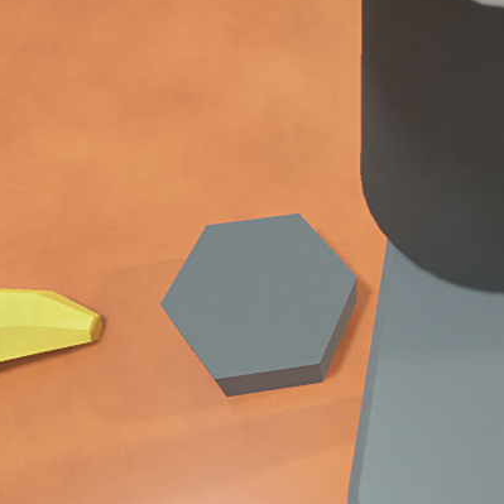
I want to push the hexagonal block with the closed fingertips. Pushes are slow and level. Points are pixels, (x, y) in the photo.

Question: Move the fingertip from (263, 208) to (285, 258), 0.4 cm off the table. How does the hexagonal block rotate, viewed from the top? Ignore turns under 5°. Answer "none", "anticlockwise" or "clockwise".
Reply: clockwise
